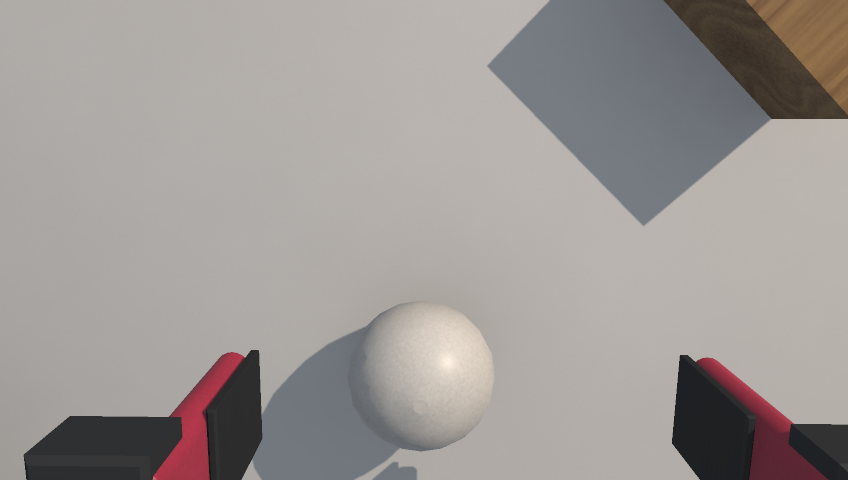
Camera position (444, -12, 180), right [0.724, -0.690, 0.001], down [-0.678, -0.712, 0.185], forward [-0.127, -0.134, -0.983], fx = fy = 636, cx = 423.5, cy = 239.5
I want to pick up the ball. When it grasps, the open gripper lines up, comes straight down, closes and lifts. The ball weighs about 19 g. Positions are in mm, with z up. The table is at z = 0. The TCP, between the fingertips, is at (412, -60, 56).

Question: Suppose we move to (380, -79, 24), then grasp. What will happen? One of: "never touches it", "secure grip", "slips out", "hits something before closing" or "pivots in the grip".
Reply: slips out
